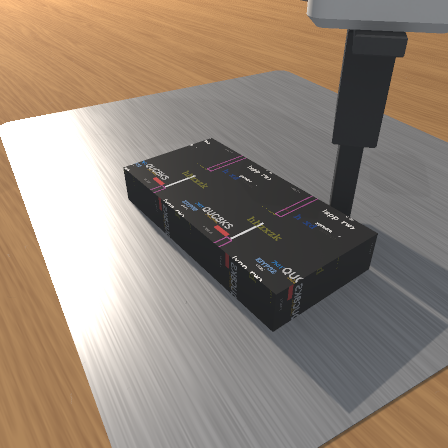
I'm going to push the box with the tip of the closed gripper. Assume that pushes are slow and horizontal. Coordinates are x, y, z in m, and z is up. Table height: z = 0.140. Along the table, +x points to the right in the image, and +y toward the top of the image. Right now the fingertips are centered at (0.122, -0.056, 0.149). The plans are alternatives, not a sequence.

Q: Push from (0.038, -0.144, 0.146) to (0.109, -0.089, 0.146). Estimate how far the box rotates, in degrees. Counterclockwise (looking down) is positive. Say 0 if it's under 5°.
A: 40

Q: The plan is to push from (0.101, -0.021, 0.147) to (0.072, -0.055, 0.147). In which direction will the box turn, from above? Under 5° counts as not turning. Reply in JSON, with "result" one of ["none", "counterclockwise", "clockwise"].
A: {"result": "none"}

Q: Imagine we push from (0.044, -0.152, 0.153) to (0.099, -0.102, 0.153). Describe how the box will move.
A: It slides, and turns counterclockwise by about 30° (seen from above).

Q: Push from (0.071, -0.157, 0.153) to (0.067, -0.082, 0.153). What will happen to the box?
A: It slides, and turns counterclockwise by about 20° (seen from above).

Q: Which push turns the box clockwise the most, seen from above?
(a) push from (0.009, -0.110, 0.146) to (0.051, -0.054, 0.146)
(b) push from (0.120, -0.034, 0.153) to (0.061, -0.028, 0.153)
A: (a)

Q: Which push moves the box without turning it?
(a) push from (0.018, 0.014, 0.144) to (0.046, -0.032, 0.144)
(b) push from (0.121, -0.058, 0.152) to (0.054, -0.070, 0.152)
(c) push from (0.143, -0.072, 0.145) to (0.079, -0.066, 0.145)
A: (a)
